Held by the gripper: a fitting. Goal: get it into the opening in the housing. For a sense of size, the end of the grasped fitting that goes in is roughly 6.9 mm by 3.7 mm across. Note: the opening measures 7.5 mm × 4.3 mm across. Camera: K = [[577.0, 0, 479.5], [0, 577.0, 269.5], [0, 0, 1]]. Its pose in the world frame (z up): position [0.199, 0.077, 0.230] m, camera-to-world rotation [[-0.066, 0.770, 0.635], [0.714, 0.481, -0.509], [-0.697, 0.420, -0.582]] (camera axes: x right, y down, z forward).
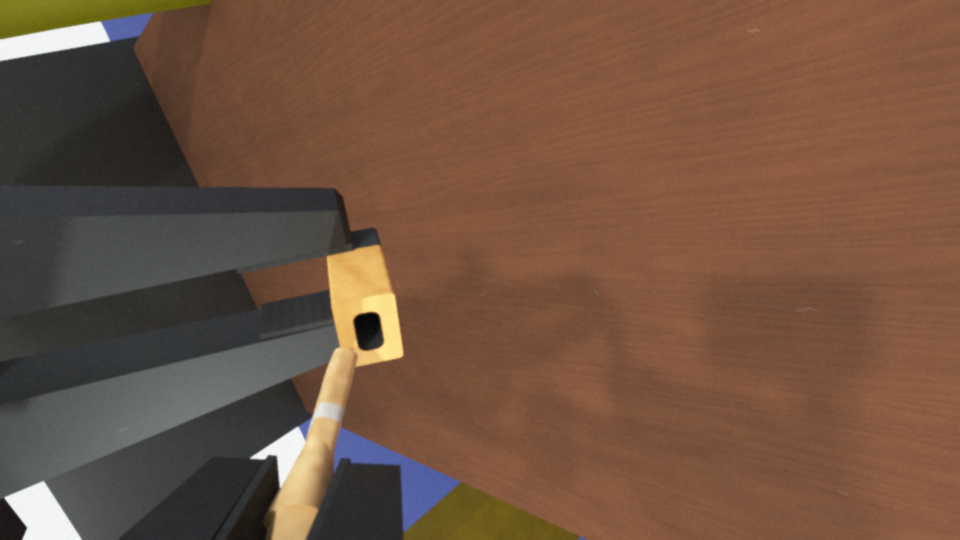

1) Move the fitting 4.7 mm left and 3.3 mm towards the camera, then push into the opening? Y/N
No. That move goes the wrong way. Swing the fitting's rear end 18° right and 13° towards the camera, pivoting on its tip. Turn it 26° counterclockwise, as seen from its rear end. Shift the fitting 4.7 mm right and 3.3 mm towards the camera. Then push it straight in.

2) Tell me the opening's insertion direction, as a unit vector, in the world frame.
[0.17, -0.85, -0.50]

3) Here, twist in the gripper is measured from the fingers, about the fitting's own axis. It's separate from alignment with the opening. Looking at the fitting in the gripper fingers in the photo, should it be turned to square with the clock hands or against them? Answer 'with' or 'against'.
against

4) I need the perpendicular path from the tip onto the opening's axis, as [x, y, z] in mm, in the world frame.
[-3.4, 1.8, -4.2]

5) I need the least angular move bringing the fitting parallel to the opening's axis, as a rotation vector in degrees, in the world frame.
[-17, -9, 9]

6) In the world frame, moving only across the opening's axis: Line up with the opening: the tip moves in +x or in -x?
-x
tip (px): (342, 361)
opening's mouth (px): (368, 331)
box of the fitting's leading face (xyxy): [325, 345, 360, 376]
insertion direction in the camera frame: [-0.27, -0.49, 0.83]
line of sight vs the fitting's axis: 53°
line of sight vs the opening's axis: 36°
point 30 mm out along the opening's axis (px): (396, 479)
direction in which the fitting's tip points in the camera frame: [0.04, -0.67, 0.74]
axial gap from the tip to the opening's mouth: 2.1 mm
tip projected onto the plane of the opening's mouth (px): (341, 353)
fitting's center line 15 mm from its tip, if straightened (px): (350, 429)
